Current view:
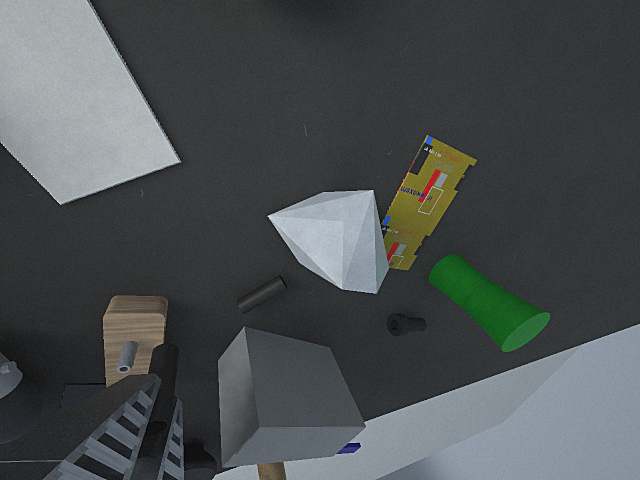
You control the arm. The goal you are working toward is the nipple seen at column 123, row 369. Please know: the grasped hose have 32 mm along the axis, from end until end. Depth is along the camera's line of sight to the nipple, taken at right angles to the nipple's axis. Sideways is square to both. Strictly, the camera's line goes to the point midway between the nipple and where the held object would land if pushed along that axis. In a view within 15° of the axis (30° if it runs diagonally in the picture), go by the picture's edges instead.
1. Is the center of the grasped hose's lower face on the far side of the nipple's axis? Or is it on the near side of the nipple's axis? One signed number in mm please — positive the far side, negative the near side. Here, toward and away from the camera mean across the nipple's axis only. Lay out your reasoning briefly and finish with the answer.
Leading end at (166, 350), nipple at (123, 369)
Gap along the axis ≈ 14.1 mm
Pushed straight on, it lands at (169, 326)
Its miss has a component of 44.1 px to the near side
Scale that way ≈ 1.39 px/mm
Offset = 44.1 / 1.39 = 31.7 mm
Answer: -31.7
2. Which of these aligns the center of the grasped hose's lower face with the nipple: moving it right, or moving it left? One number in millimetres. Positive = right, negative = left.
-15.6
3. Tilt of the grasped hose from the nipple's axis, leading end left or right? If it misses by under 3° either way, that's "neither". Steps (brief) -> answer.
Leading end at (166, 350)
30 mm back along its center line: (155, 421)
If it were straight, that would be at (155, 421)
The difference has a component of 0.0 px right
At about 3.26 px/mm, that's 0.0 / 3.26 = 0.0 mm
Its rear end leans asin(0.0 / 30) = 0° that way
Answer: neither
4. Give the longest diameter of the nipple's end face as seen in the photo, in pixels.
14
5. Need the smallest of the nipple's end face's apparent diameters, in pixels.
7
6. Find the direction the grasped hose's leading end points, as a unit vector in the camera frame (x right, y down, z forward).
[-0.32, -0.52, 0.79]
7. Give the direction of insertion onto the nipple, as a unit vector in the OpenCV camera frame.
[-0.32, -0.52, 0.79]
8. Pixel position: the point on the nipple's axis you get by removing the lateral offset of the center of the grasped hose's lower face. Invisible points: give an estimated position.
(115, 396)
